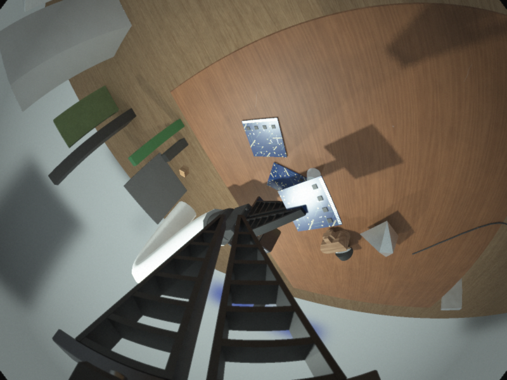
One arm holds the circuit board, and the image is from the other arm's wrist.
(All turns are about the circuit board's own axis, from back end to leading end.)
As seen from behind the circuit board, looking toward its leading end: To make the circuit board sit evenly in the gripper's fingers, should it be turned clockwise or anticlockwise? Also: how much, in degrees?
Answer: 19.4 degrees clockwise
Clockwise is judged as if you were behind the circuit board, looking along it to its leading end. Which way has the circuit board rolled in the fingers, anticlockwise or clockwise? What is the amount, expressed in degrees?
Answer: 19.4 degrees anticlockwise
